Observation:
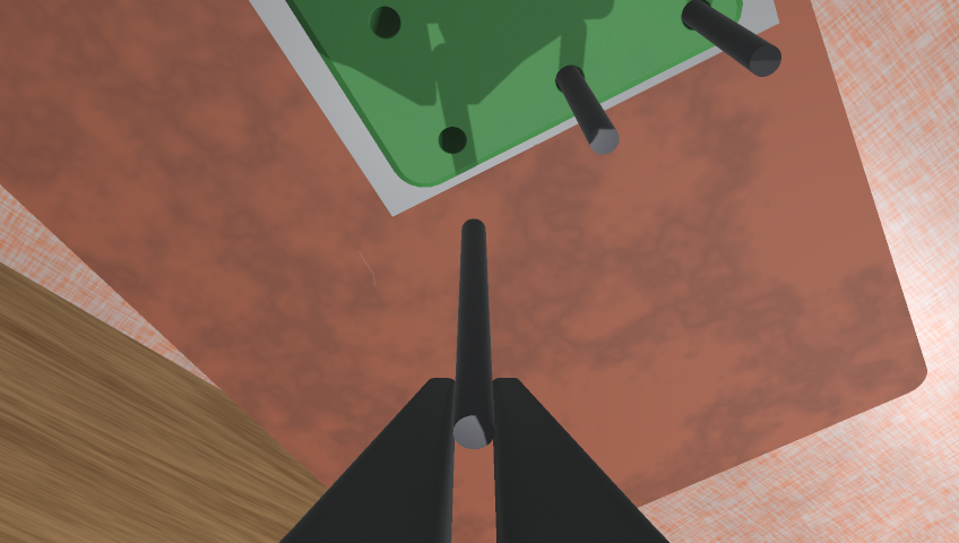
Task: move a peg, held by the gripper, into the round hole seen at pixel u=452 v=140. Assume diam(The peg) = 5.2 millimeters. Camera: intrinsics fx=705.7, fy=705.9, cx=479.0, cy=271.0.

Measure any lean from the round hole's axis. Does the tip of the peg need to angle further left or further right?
Further left
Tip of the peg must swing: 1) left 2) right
1
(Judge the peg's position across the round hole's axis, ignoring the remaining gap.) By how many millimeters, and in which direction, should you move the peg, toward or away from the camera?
14.5 mm toward the camera
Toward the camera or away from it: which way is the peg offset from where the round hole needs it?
Away
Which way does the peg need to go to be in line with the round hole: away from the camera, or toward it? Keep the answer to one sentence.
It needs to go toward the camera.
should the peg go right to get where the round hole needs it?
no
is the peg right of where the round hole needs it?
yes
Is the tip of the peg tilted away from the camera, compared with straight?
Yes
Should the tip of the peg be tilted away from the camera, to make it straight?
No
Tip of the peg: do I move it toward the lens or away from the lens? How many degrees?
Toward the lens, 7.2°
